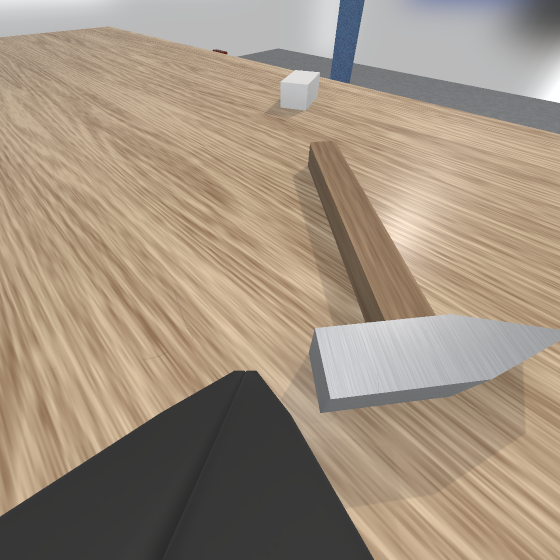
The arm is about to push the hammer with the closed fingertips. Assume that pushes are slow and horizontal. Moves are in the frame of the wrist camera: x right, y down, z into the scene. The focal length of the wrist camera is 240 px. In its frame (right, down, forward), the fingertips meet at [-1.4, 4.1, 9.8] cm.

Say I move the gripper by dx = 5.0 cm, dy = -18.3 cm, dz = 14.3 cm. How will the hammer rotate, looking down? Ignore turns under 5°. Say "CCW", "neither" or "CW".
neither

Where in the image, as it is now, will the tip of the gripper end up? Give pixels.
[315, 137]
